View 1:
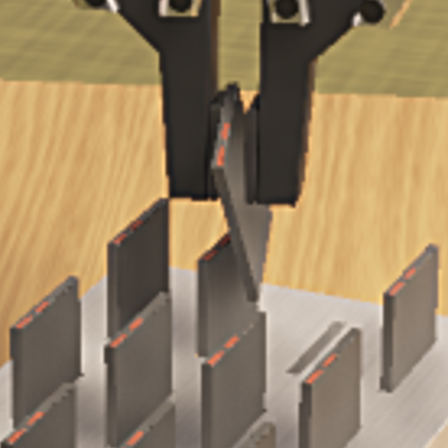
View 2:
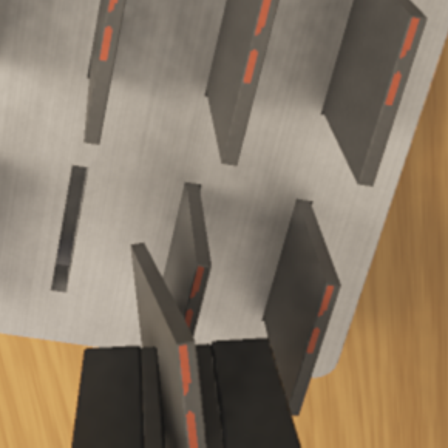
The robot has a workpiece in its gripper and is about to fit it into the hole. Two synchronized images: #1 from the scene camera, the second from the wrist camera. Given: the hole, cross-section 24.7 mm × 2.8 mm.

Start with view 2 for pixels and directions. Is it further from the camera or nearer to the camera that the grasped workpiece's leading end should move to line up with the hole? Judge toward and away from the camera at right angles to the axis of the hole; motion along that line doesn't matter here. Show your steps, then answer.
View 2: leading end at (145, 322), hole at (69, 230)
View 1: leading end at (260, 258), hole at (317, 347)
Let g be the gap along the axis, d the offset away from view 2's camera, and s the offset to the right in view 2
s ≈ 12.2 mm
In view 2 it looks 11.8 mm out along the axis: 0.6 g + 0.8 d - 0.06 s = 11.8
In view 1 it looks 16.2 mm out along the axis: 0.91 g + 0.41 d + 0.1 s = 16.2
Solving: g = 14.2 mm, d = 5.0 mm
So: nearer
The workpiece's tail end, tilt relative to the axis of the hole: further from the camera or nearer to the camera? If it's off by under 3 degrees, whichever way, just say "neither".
nearer
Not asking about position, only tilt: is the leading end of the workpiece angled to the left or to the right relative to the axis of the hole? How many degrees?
left, 8 degrees
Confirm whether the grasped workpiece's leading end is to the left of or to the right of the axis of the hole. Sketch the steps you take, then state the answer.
Leading end at (145, 322), hole at (69, 230)
Gap along the axis ≈ 14.2 mm
Pushed straight in, it lands at (143, 259)
Its miss has a component of 75.1 px to the right
Scale that way ≈ 6.14 px/mm
Offset = 75.1 / 6.14 = 12.2 mm
So: right
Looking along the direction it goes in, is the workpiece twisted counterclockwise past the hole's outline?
Yes.
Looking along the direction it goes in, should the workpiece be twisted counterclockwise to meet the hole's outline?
No.
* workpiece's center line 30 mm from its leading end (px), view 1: (226, 132)
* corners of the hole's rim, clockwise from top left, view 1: (334, 320), (348, 323), (299, 375), (285, 372)
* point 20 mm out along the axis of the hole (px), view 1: (319, 248)
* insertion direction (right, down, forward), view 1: [-0.02, 0.88, 0.47]
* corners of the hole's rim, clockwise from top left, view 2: (71, 164), (89, 167), (66, 292), (50, 290)
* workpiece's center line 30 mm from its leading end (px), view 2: (193, 440)
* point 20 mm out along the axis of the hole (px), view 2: (60, 320)
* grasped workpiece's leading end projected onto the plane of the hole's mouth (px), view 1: (260, 328)
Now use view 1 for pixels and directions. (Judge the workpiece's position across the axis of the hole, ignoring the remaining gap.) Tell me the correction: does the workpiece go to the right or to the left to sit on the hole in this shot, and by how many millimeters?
To the right, 10.7 millimeters
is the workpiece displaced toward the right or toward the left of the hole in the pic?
toward the left
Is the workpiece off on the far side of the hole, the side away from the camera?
Yes
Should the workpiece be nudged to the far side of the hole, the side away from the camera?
No
